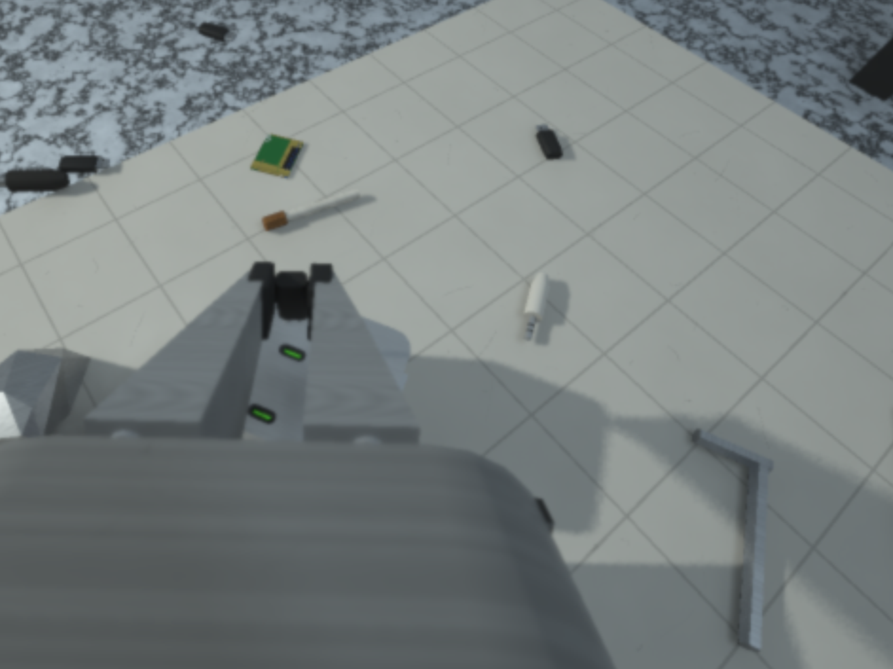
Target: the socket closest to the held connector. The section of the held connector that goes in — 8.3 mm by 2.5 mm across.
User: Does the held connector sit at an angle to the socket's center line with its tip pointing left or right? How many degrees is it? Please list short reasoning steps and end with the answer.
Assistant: Tip at (295,322)
20 mm back along its center line: (292,292)
If it were straight, that would be at (294,293)
The difference has a component of 2.2 px left
At about 3.06 px/mm, that's 2.2 / 3.06 = 0.7 mm
Its tail end leans asin(0.7 / 20) = 2° that way, so its tip points right
Answer: right, 2 degrees

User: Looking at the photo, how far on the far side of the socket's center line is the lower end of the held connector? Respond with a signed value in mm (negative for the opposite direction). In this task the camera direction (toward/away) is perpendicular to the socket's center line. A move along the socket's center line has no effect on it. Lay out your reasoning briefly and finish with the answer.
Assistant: Tip at (295,322), socket at (292,352)
Gap along the axis ≈ 19.8 mm
Pushed straight in, it lands at (295,346)
Its miss has a component of 6.3 px farther from the camera
Scale that way ≈ 2.36 px/mm
Offset = 6.3 / 2.36 = 2.7 mm
Answer: 2.7

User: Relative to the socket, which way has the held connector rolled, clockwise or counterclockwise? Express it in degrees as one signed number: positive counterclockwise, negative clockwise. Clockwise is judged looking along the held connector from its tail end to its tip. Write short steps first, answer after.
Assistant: Across its tip, its midline runs from (283,321) to (306,322)
Matched to the socket, that would run from (284,318) to (305,326)
So it's rolled about 22° counterclockwise
Answer: 22

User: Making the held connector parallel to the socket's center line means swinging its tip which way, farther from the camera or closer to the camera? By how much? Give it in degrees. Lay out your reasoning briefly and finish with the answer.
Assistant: If it were straight, the held connector would be seen about 28° from end-on
It's seen about 29° from end-on
Its tail end leans 29 - 28 = 1° farther from the camera, so its tip points closer to the camera
Answer: farther, 1 degree

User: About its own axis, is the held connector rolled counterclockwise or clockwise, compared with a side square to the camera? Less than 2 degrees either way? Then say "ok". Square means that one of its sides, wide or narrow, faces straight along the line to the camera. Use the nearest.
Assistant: clockwise
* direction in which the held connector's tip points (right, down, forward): [0.00, 0.55, 0.83]
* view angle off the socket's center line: 25 degrees
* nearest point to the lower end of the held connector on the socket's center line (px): (291,328)
